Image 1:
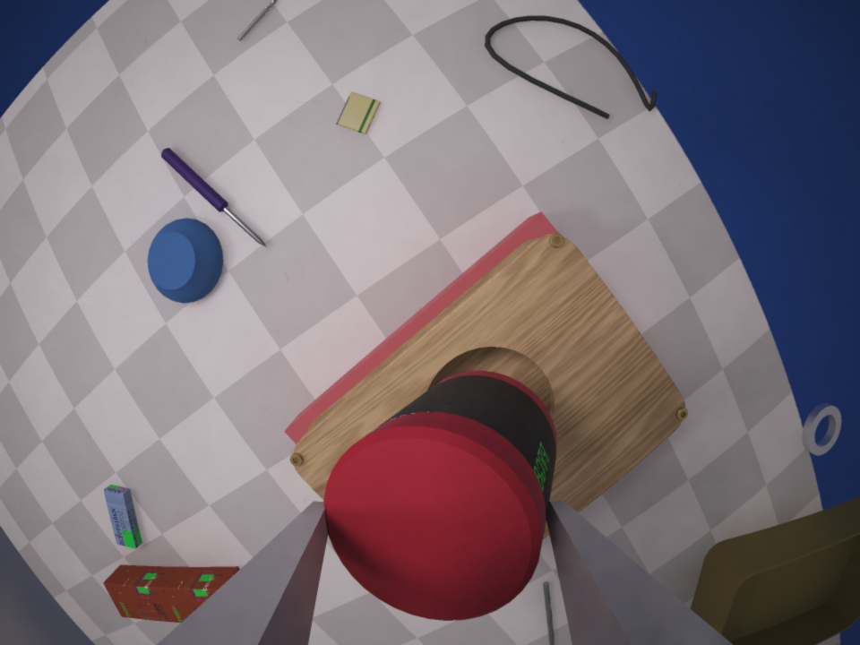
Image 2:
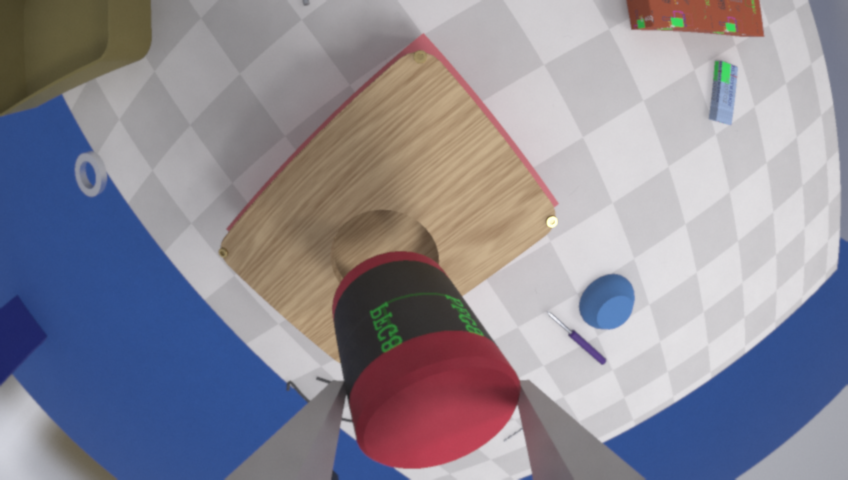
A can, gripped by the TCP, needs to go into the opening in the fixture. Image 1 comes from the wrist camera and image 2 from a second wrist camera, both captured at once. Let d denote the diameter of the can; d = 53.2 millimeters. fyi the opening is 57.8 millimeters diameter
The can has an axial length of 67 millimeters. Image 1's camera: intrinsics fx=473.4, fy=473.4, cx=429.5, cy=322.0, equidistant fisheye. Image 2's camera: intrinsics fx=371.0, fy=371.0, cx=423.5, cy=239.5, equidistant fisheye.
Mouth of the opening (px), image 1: (490, 412)
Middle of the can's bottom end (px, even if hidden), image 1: (482, 442)
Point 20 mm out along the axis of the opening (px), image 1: (496, 427)
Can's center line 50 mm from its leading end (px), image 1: (443, 505)
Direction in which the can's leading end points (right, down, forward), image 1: [0.30, -0.09, 0.95]
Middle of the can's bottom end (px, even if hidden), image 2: (392, 303)
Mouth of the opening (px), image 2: (384, 261)
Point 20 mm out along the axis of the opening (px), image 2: (379, 281)
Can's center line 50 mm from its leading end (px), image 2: (427, 386)
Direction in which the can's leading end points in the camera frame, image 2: [-0.30, -0.41, 0.86]
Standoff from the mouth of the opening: 38 mm
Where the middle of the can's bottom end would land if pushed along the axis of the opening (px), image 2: (398, 263)
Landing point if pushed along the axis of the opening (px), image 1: (472, 410)

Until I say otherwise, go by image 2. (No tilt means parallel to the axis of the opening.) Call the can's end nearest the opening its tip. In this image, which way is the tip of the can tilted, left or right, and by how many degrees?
Left, 18 degrees

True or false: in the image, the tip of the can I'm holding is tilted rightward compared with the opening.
False
